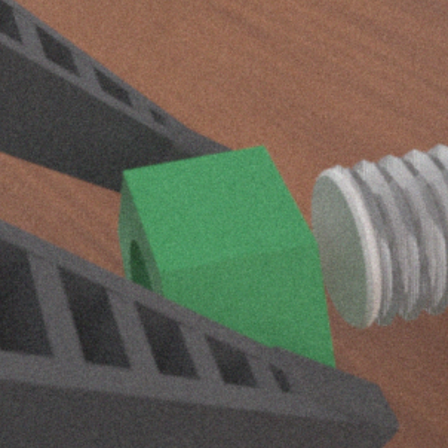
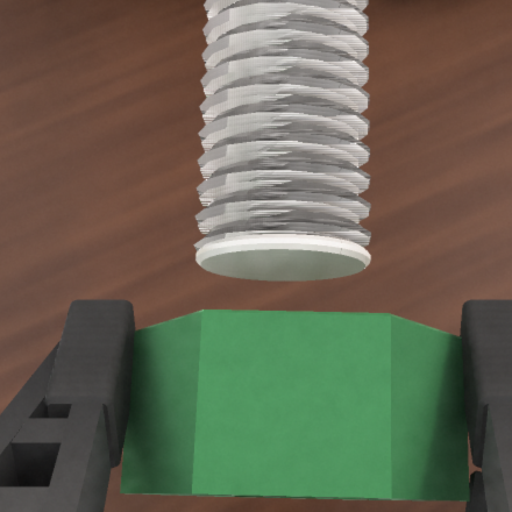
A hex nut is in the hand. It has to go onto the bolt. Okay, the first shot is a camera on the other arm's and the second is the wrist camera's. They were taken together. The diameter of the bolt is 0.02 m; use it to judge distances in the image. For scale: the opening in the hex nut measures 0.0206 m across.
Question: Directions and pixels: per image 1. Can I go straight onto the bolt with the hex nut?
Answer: No. Shift the hex nut 4.3 mm up in the image and 1.7 mm toward the camera. Then push it straight on.
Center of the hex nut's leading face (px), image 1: [288, 298]
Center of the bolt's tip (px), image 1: [337, 250]
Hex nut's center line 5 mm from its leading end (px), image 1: [247, 306]
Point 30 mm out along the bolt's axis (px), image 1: [91, 302]
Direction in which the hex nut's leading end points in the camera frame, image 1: [0.98, -0.18, 0.09]
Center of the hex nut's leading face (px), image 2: [298, 333]
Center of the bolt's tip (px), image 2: [283, 266]
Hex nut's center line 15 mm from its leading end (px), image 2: [295, 477]
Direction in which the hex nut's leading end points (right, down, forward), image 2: [0.02, -0.93, 0.36]
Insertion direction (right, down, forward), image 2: [0.00, -0.93, 0.36]
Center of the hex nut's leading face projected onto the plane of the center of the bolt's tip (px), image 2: [299, 273]
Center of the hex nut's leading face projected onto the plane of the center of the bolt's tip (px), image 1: [341, 286]
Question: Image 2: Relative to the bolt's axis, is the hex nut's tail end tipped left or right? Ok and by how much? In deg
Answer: Left, 1°
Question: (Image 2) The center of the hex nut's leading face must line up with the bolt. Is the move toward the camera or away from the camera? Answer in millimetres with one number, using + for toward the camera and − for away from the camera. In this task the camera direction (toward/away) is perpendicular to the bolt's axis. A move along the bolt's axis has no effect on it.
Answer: 4.2
